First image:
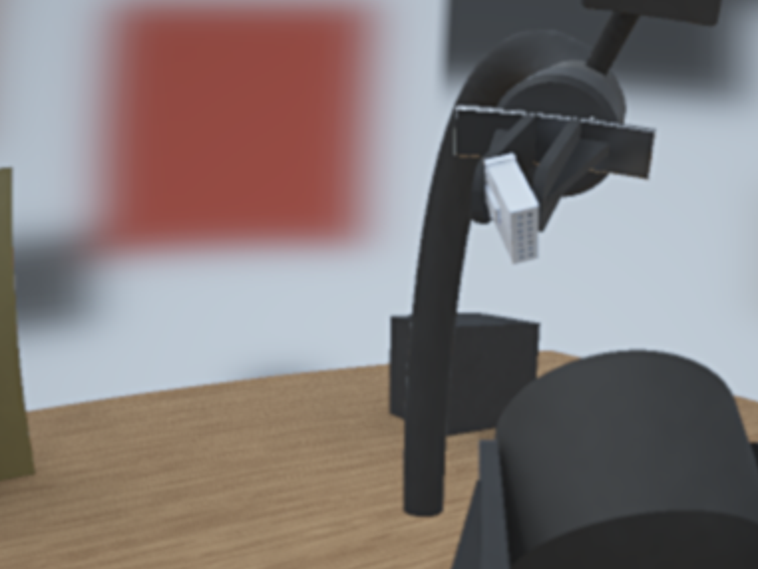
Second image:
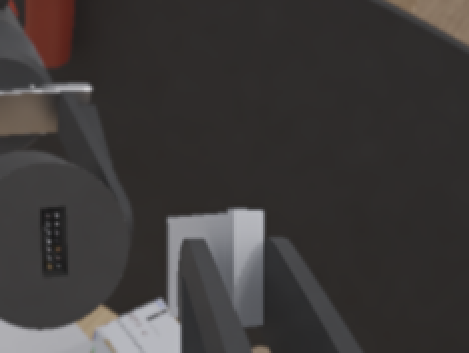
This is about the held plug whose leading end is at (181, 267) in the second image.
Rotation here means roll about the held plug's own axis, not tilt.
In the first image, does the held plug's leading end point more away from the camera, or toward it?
Toward
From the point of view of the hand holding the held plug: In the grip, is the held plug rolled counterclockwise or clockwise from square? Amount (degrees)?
0 degrees
